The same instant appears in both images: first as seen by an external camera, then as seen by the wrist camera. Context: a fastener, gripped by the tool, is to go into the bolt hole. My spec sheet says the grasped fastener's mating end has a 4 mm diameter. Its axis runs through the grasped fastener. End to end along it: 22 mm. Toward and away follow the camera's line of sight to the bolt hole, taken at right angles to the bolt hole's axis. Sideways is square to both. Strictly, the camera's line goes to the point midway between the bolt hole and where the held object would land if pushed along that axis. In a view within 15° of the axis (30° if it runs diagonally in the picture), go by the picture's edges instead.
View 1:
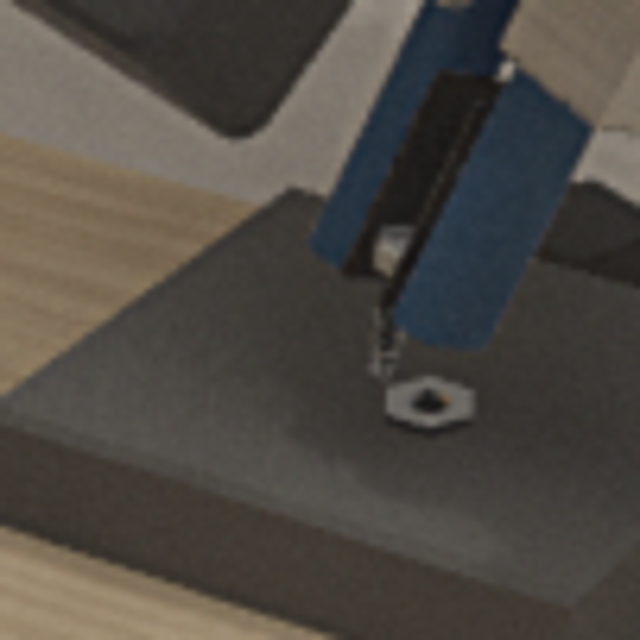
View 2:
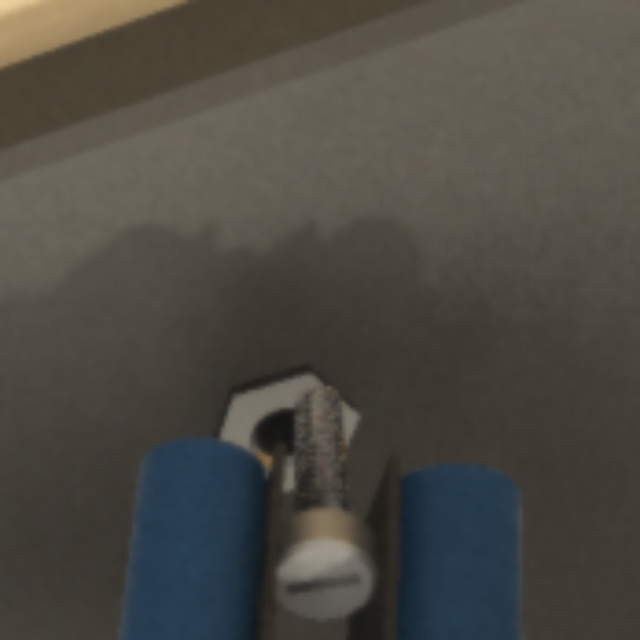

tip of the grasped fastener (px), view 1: [380, 370]
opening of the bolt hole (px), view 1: [429, 401]
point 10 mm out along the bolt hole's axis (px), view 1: [430, 338]
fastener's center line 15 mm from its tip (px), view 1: [398, 280]
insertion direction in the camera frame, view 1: [-0.06, 0.78, 0.63]
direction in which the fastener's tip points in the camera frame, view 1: [-0.22, 0.69, 0.69]
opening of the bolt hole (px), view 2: [285, 438]
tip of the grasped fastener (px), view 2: [319, 404]
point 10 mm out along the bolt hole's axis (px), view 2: [306, 505]
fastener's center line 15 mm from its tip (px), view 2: [321, 522]
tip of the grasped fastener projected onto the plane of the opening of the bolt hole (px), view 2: [300, 354]
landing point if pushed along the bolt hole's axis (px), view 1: [380, 420]
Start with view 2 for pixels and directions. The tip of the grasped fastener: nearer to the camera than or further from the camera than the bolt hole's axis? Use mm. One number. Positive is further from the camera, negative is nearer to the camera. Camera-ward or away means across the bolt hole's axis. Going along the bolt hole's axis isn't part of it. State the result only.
-8
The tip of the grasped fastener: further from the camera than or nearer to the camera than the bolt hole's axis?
nearer
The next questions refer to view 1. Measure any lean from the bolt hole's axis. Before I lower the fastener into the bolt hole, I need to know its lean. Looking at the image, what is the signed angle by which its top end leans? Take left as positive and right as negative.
-9°
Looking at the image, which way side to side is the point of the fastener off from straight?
Left
